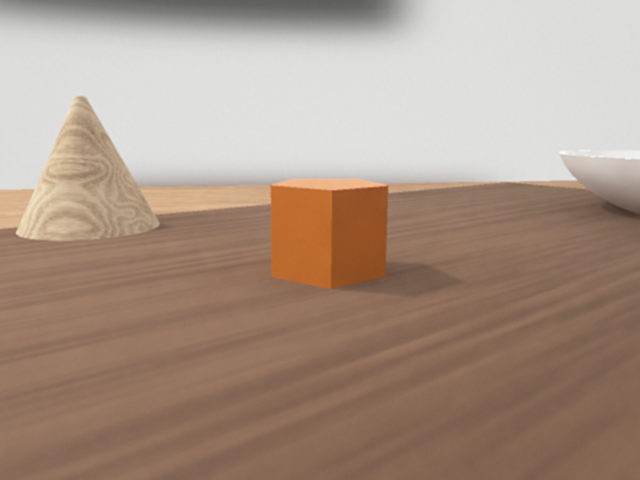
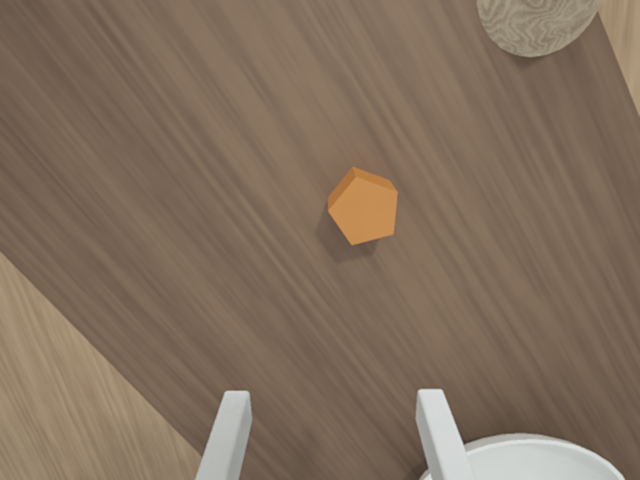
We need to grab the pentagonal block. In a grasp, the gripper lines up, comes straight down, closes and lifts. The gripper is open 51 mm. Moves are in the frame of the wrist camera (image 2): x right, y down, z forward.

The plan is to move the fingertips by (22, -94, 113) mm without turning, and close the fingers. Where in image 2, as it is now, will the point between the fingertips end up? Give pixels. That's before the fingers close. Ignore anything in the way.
(364, 165)

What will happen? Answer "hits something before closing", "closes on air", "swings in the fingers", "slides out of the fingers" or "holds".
slides out of the fingers
